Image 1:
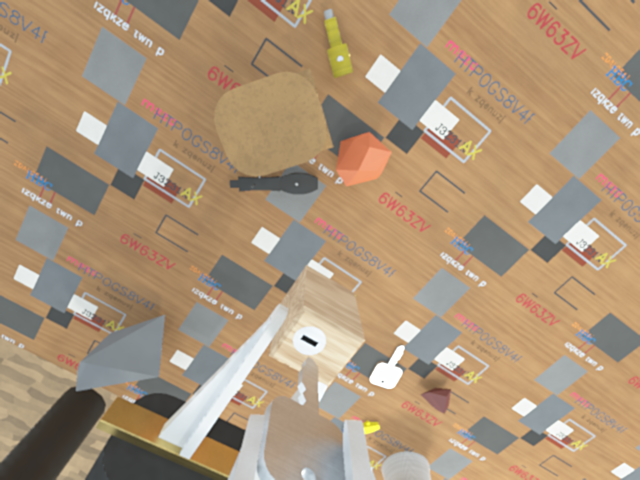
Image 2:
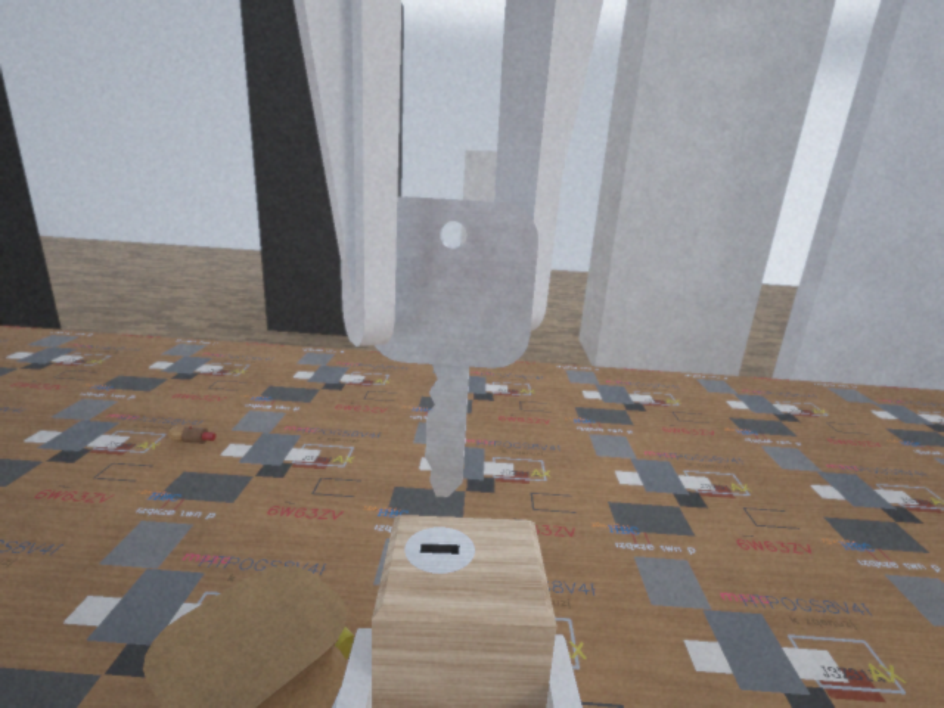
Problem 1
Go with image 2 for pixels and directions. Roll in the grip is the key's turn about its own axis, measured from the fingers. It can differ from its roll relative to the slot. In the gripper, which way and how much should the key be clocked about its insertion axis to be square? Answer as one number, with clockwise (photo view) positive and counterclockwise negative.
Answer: -31°
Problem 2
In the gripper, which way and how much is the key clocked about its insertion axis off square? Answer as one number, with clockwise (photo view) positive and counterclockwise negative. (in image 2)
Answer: 31°
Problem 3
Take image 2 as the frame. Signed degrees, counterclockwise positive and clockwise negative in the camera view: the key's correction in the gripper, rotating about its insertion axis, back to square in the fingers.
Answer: 31°
